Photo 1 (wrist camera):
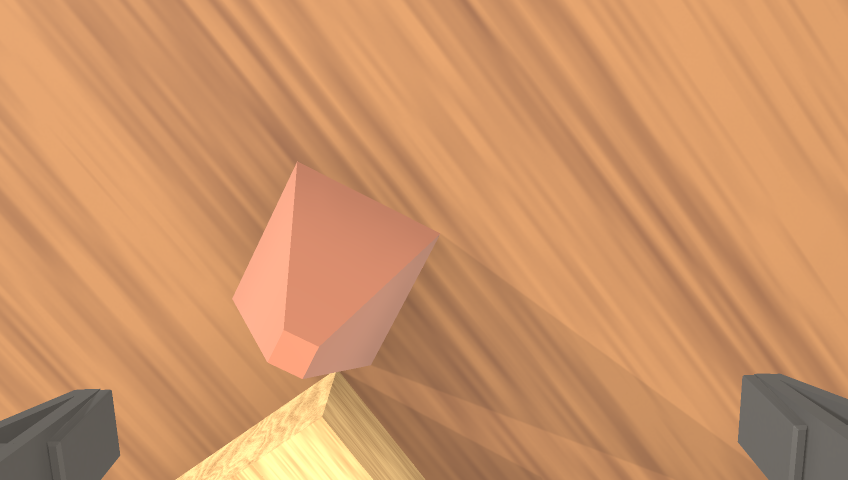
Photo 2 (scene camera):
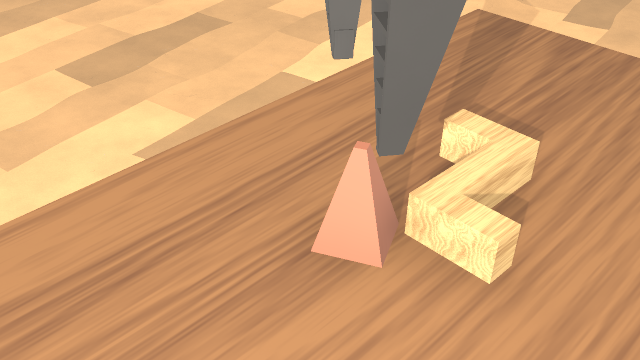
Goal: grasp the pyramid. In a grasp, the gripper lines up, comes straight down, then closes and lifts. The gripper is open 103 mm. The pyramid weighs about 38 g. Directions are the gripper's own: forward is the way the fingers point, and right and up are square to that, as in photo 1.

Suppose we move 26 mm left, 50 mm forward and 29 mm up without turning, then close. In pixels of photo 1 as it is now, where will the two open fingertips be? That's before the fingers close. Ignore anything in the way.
(75, 203) and (537, 190)

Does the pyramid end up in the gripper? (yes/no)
no

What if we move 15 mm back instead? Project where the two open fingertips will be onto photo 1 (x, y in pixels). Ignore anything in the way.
(75, 469) and (780, 454)

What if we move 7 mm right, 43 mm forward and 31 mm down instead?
(238, 459) and (686, 450)

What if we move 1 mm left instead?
(109, 420) and (731, 406)

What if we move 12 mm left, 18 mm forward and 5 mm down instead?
(95, 401) and (633, 389)

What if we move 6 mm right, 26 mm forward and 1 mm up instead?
(198, 357) and (714, 345)

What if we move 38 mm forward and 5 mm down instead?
(191, 363) and (666, 352)
